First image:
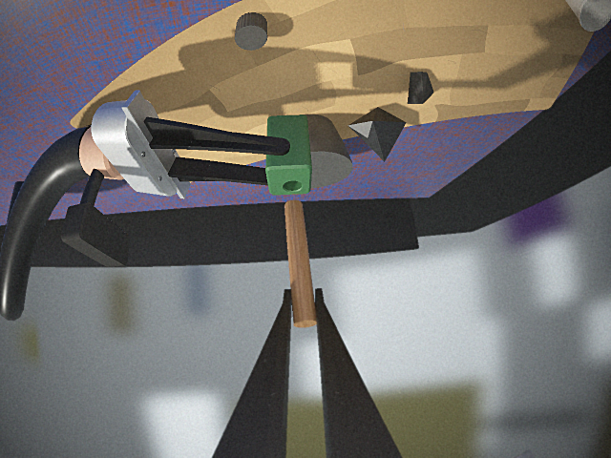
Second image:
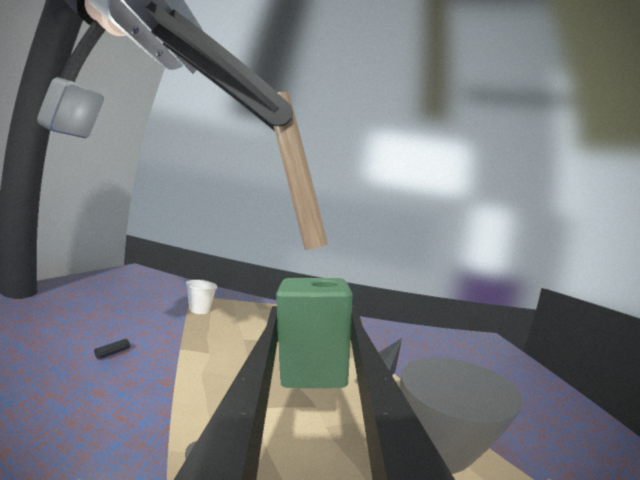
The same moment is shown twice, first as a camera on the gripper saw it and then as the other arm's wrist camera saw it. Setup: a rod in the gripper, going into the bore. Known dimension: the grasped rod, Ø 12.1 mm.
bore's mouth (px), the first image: (292, 186)
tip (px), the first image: (293, 206)
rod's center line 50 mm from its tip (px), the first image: (300, 270)
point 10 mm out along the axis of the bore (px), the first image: (293, 198)
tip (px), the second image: (316, 247)
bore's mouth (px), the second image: (325, 283)
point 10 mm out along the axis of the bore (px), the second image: (325, 264)
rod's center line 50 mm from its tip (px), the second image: (292, 151)
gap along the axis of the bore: 18.7 mm
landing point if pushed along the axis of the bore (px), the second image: (316, 283)
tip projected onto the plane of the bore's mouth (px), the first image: (292, 183)
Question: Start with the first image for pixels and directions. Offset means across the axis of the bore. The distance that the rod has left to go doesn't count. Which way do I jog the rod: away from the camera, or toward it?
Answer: away
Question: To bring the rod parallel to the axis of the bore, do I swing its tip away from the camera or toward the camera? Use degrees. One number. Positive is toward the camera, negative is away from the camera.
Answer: 14
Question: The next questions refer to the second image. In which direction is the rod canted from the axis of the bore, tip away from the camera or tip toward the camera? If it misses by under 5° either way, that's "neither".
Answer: neither
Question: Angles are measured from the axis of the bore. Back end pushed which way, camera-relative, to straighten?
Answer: Toward the camera.
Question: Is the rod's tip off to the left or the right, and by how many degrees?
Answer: The right, 14°
